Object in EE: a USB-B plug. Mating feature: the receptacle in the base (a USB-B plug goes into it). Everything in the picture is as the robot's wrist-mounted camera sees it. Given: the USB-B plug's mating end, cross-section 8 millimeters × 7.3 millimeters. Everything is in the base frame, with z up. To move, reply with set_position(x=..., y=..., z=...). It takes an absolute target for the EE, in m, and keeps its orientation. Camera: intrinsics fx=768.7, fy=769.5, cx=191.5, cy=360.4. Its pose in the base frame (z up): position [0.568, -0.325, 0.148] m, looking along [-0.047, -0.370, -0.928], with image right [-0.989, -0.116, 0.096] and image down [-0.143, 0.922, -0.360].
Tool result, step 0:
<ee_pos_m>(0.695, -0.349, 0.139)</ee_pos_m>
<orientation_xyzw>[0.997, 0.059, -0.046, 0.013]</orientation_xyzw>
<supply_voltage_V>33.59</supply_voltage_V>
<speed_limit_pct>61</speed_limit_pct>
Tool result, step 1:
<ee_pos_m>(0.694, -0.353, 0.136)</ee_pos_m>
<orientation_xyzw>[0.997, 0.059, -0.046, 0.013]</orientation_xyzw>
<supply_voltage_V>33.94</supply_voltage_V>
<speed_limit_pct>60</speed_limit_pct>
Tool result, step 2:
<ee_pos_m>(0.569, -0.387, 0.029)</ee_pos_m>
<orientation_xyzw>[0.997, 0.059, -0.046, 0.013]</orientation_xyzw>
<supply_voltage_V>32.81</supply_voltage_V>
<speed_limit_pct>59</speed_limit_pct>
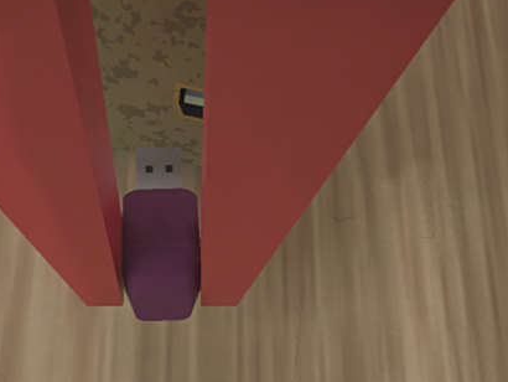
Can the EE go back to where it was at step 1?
set_position(x=0.694, y=-0.353, z=0.136)
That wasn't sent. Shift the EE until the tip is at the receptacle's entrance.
set_position(x=0.563, y=-0.407, z=0.022)
